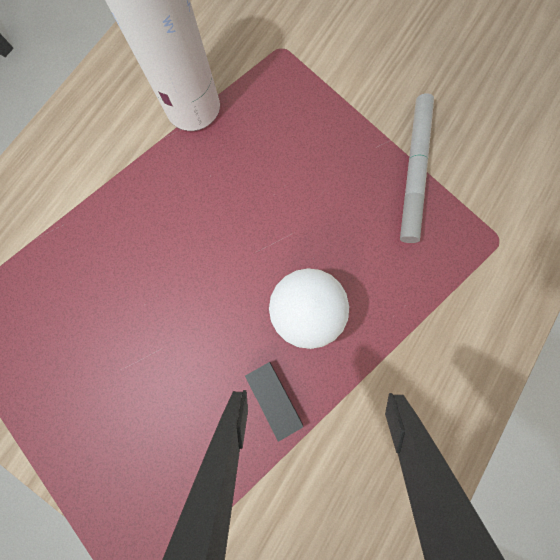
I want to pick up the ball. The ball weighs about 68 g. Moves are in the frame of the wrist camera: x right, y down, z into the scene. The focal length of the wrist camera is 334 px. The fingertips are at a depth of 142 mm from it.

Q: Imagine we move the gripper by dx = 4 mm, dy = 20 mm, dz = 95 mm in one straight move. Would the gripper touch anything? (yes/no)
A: no

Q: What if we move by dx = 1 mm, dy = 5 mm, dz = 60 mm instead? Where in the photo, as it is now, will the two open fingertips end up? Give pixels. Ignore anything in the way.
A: [258, 373] and [355, 374]

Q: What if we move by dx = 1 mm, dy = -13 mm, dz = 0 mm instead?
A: [251, 369] and [390, 372]
